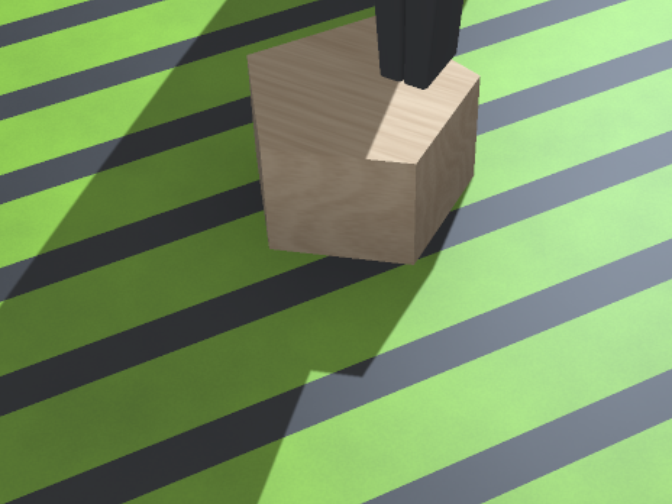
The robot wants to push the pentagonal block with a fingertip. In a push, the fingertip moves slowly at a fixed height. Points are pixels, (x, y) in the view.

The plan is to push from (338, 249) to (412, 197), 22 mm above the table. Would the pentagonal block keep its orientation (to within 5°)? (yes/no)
no

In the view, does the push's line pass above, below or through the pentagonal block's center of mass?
Below it

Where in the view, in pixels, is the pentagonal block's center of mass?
(356, 140)

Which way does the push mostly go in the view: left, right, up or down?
right
